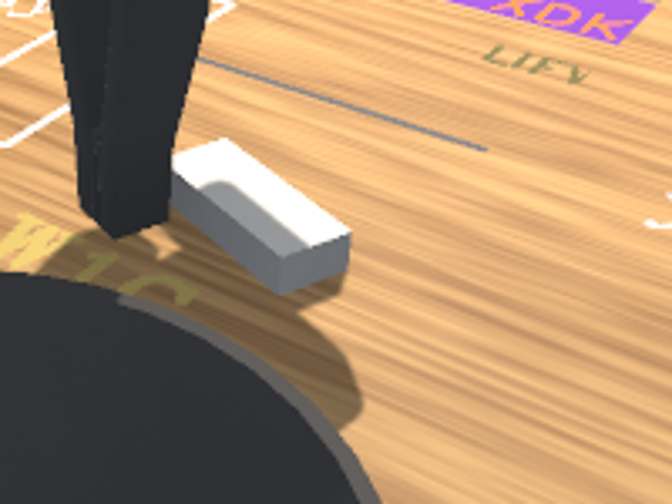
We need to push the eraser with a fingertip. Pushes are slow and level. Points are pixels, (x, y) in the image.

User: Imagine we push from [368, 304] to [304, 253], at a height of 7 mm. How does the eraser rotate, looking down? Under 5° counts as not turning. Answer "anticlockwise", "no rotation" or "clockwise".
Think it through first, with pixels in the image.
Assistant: In the image, it goes mostly left.
The center of mass is at [250, 212].
The push's line passes through the center of mass.
Pushing left, through the center of mass, slides it with almost no turn.
Answer: no rotation
